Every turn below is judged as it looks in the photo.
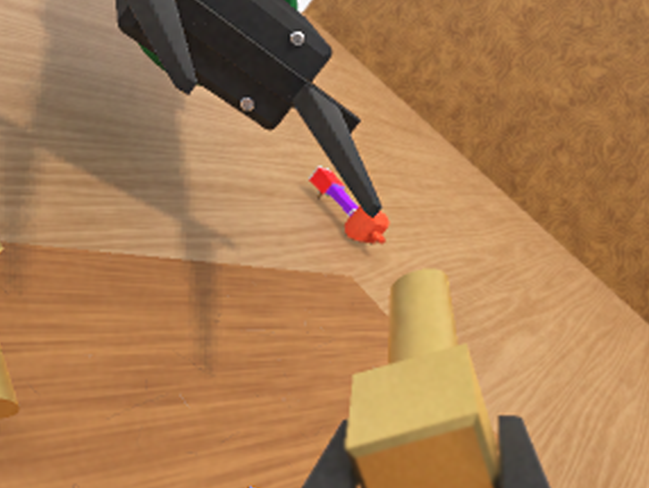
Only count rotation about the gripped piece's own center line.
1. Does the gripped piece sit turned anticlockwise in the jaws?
Yes
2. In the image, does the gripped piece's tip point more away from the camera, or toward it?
Away
